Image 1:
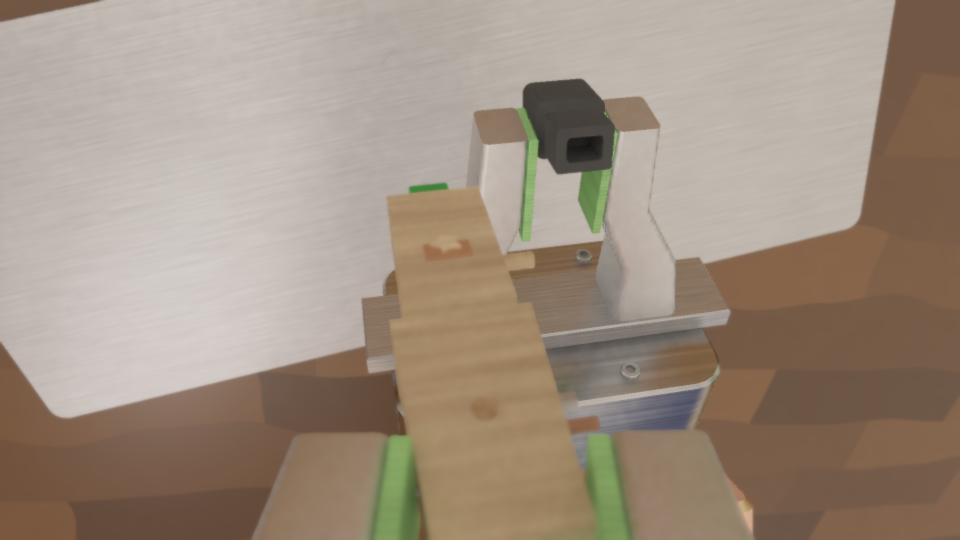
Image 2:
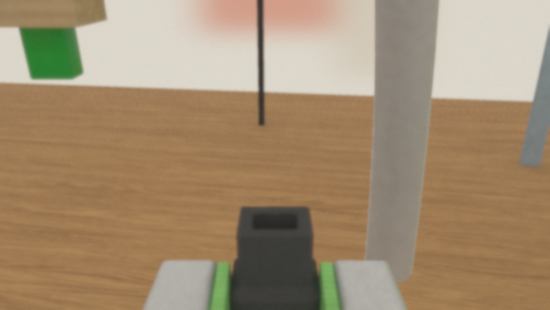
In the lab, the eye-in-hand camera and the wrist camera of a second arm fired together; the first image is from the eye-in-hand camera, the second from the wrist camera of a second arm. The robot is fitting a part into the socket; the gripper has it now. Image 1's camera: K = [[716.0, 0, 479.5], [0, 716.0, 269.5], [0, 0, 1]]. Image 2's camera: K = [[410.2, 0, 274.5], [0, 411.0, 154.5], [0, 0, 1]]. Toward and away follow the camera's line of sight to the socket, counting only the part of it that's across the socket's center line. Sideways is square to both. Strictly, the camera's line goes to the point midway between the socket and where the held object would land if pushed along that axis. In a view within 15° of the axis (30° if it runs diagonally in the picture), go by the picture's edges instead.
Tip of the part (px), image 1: (428, 195)
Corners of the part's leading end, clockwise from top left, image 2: (29, 80), (44, 73), (85, 73), (72, 79)
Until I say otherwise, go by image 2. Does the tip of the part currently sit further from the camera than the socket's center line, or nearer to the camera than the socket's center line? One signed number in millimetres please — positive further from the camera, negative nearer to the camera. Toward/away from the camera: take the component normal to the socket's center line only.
13
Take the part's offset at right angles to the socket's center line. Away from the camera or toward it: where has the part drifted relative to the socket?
Away from it
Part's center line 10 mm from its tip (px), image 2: (43, 5)
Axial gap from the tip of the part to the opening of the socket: 21 mm
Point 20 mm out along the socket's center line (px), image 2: (275, 92)
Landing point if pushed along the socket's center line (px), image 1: (414, 141)
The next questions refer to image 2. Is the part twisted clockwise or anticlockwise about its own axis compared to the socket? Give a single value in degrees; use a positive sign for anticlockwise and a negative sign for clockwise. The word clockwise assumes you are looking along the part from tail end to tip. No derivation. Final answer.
0
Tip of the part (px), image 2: (58, 76)
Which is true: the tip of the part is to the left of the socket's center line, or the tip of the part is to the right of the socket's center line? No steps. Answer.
Left
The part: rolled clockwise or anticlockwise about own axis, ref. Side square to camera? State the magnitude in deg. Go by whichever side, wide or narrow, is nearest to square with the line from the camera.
28 degrees clockwise
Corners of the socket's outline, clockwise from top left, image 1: (567, 139), (603, 135), (601, 160), (566, 163)
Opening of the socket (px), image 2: (275, 220)
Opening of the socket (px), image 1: (585, 149)
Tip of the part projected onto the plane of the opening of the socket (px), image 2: (81, 205)
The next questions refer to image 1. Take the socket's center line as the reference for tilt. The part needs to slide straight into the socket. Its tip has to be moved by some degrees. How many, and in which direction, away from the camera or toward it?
3 degrees, away from the camera.
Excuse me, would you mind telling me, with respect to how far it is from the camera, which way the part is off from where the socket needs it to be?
Too near the camera
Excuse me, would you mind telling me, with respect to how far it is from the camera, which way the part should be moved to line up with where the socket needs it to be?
Farther from the camera
